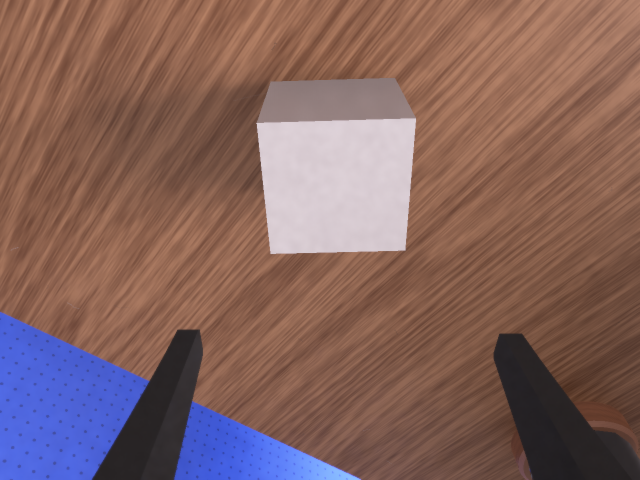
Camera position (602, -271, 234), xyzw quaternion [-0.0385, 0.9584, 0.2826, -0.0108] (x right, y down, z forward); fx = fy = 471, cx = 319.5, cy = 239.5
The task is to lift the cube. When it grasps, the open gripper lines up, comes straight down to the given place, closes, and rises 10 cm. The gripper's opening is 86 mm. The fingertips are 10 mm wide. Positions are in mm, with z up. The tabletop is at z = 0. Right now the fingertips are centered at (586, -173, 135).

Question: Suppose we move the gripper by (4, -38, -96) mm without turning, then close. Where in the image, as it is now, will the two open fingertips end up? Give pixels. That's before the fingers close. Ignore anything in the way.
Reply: (236, 107) and (441, 110)

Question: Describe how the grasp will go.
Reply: It's held firmly, and lifts cleanly.

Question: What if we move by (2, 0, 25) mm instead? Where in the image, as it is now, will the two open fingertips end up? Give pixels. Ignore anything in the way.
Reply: (172, 411) and (519, 415)

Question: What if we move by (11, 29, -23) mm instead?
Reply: (189, 350) and (425, 352)
